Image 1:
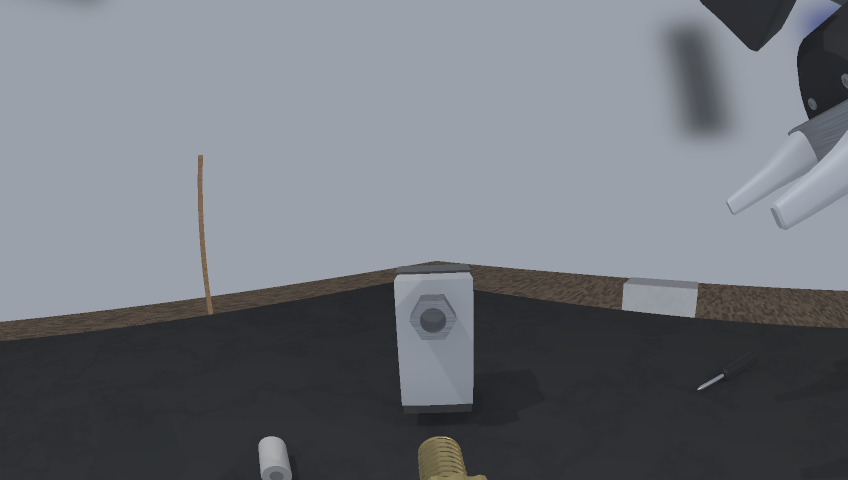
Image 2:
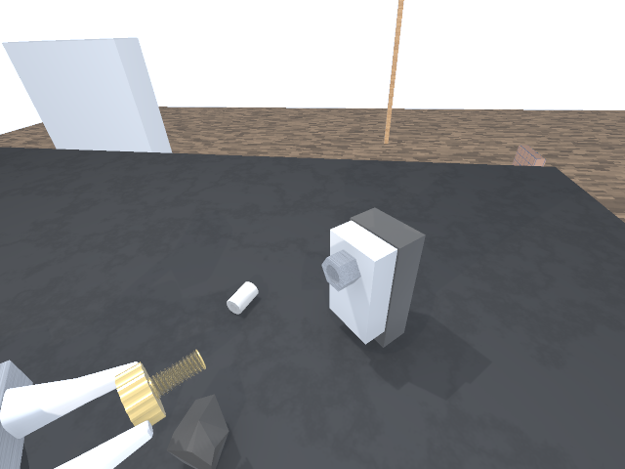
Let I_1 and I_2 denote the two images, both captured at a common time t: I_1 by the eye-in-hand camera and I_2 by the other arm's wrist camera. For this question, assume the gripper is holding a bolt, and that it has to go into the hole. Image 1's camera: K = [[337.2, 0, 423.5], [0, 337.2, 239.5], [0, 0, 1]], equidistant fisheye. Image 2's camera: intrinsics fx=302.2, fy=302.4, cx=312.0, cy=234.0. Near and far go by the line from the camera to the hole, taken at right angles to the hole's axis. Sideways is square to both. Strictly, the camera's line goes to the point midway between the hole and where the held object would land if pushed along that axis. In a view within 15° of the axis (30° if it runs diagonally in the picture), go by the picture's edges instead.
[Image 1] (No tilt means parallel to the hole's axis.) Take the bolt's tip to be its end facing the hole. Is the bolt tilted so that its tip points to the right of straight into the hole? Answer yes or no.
no
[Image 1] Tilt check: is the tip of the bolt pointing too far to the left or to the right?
left
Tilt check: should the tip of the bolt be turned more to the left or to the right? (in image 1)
right
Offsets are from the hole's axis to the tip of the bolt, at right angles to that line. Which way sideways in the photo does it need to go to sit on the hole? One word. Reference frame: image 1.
left
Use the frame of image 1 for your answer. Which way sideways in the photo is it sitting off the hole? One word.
right
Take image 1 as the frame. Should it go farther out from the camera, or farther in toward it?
Farther in toward the camera, 10.4 mm.
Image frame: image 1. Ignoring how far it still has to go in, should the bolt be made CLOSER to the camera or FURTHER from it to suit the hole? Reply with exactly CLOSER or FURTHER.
CLOSER
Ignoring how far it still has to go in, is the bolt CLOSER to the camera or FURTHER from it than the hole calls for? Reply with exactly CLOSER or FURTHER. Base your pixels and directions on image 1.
FURTHER
